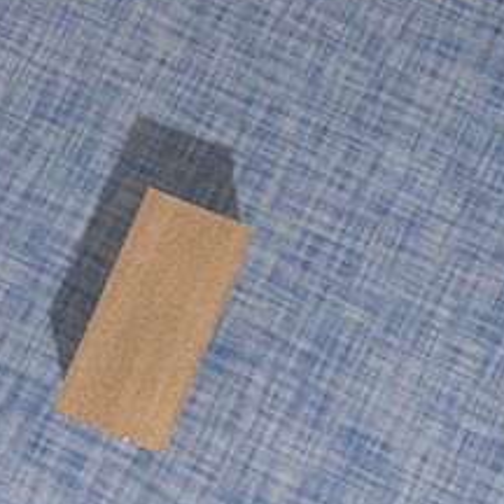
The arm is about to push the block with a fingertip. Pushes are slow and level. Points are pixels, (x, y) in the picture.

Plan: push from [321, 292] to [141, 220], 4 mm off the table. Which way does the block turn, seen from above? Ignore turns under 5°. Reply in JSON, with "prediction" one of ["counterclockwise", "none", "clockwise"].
{"prediction": "counterclockwise"}

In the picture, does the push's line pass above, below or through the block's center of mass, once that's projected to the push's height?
Above it
